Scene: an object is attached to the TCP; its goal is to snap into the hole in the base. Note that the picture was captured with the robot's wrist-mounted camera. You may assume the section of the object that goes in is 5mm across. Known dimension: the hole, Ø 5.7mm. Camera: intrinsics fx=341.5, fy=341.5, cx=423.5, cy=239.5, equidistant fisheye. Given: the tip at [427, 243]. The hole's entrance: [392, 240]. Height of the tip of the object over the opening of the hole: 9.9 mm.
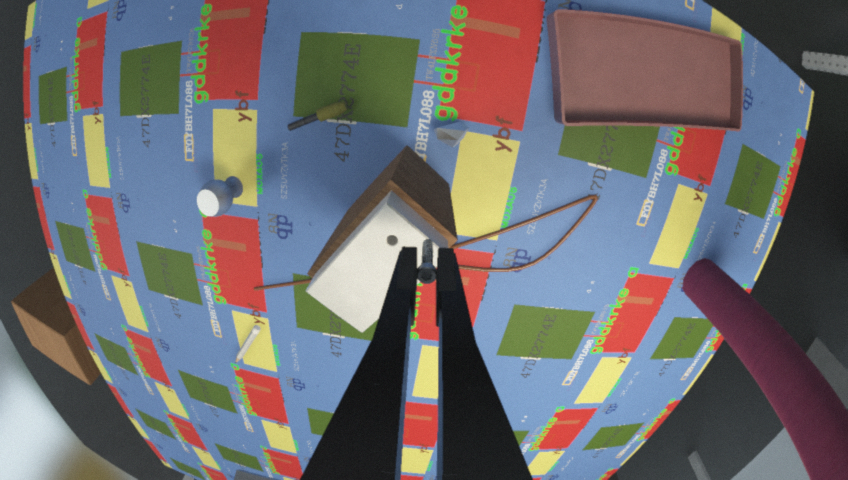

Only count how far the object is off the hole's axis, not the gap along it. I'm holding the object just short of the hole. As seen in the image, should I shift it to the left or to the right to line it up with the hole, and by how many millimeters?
To the left, 17 mm
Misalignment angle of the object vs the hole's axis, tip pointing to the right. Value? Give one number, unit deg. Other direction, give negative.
0.0
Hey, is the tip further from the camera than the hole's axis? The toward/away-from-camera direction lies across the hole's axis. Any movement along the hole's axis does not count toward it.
no
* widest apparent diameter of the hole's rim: 12 px
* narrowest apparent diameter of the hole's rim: 10 px
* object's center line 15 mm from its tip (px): [427, 259]
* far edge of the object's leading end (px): [427, 248]
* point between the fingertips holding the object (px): [427, 266]
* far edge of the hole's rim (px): [391, 245]
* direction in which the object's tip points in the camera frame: [0.03, -0.42, 0.91]
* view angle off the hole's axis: 26.1°
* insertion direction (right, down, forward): [0.03, -0.42, 0.91]
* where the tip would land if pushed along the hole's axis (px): [428, 234]
